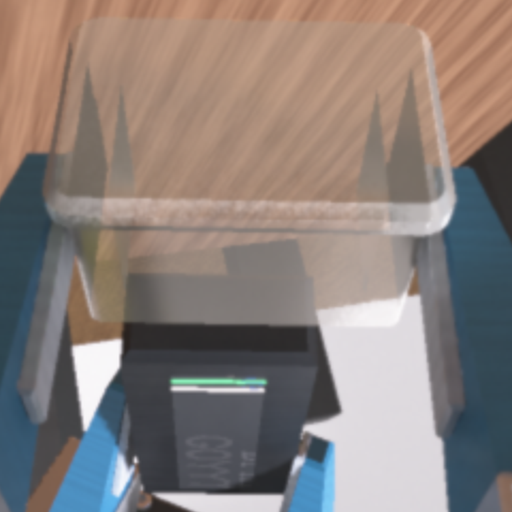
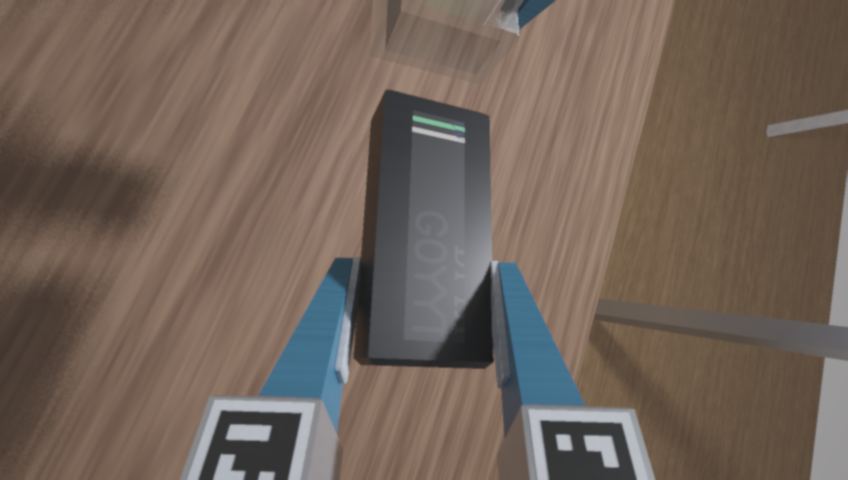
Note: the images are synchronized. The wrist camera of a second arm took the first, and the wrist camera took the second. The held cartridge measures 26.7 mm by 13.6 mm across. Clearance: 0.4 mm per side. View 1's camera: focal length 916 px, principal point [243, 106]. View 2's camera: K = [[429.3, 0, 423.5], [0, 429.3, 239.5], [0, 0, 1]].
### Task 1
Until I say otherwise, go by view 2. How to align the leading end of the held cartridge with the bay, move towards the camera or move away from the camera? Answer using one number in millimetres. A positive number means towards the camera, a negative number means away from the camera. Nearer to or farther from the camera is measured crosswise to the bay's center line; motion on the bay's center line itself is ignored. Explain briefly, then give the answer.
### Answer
View 2: leading end at [429, 113], bay at [442, 45]
View 1: leading end at [219, 313], bay at [245, 239]
Let g be the gap along the axis, d the offset away from view 2's camera, and s the offset to the right in view 2
s ≈ -3.2 mm
In view 2 it looks 15.4 mm out along the axis: 0.76 g + 0.65 d + 0.01 s = 15.4
In view 1 it looks 10.2 mm out along the axis: 0.51 g - 0.81 d + 0.3 s = 10.2
Solving: g = 20.9 mm, d = -0.6 mm
So: -0.6

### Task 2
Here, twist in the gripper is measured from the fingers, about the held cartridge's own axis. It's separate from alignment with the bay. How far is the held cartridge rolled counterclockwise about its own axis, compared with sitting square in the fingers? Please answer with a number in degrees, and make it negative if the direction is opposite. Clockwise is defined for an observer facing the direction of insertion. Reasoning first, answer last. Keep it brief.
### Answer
Across its leading end, its midline runs from [383, 102] to [472, 123]
Square in the fingers, that would run from [382, 111] to [476, 114]
So it's rolled about 21° clockwise
So: -21

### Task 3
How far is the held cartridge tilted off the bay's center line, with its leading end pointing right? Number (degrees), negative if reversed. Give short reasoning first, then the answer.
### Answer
Leading end at [429, 113]
50 mm back along its center line: [423, 313]
If it were straight, that would be at [426, 313]
The difference has a component of 3.3 px left
At about 4.57 px/mm, that's 3.3 / 4.57 = 0.7 mm
Its rear end leans asin(0.7 / 50) = 1° that way, so its leading end points right
So: 1

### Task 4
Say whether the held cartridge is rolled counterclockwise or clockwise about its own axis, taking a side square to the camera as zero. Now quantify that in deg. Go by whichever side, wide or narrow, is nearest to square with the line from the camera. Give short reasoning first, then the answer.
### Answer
Across its leading end, its midline runs from [383, 102] to [472, 123]
Square to the camera, that would run from [382, 111] to [476, 114]
So it's rolled about 20° clockwise
So: Clockwise, 20°
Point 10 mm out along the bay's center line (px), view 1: [244, 279]
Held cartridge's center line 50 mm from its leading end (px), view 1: [216, 438]
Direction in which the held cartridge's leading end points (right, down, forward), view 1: [0.03, -0.63, -0.78]
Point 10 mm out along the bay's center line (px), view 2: [442, 77]
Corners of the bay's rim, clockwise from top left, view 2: [401, 11], [501, 41], [476, 74], [385, 50]
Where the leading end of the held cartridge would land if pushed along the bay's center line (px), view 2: [430, 44]
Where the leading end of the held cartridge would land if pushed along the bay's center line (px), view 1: [219, 234]

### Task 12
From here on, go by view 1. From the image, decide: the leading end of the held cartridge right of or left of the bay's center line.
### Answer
Left

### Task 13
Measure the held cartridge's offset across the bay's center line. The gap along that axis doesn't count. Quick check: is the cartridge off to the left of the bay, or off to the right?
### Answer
It's off to the left.
